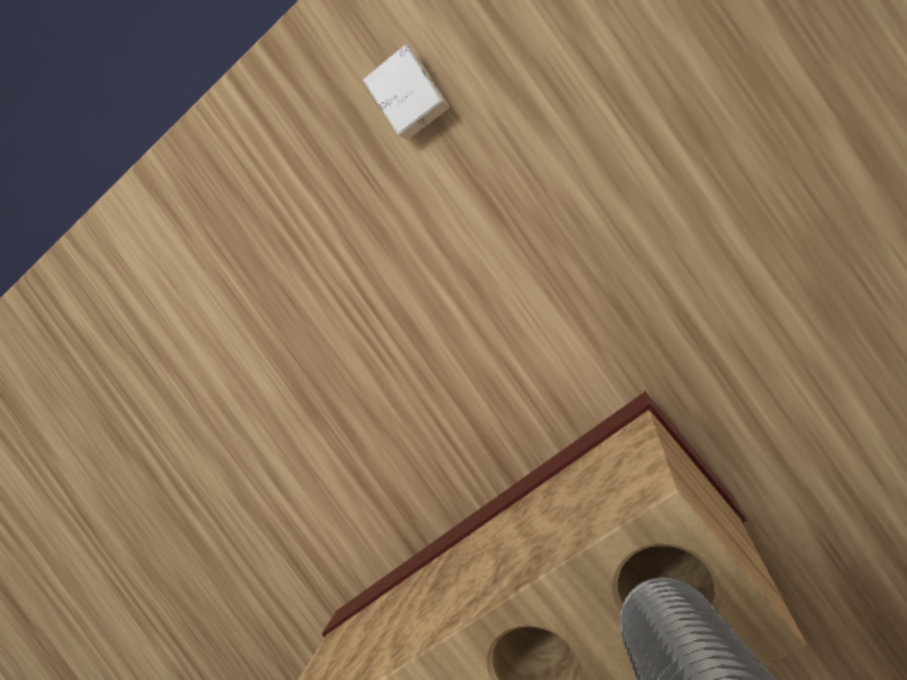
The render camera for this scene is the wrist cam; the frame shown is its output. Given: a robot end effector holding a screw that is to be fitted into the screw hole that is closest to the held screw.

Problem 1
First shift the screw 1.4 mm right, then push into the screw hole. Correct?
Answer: Not yet. Tilt the screw's tail end 8 degrees left and 16 degrees away from the camera, pivoting on its tip. Then make that move, and slide it straight in.

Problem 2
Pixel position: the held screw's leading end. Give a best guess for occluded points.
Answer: (666, 623)

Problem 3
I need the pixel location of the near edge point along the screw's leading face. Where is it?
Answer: (655, 580)

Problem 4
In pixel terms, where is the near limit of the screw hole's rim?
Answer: (657, 549)

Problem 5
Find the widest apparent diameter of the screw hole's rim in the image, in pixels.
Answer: 99

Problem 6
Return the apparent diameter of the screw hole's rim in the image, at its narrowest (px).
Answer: 83

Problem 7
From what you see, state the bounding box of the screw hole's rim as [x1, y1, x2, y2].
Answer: [617, 548, 715, 633]

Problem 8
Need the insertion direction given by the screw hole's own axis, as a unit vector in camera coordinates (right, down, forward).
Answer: [0.21, -0.18, 0.96]

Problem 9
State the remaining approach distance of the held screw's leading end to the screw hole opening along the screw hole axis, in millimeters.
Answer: 12.0 mm
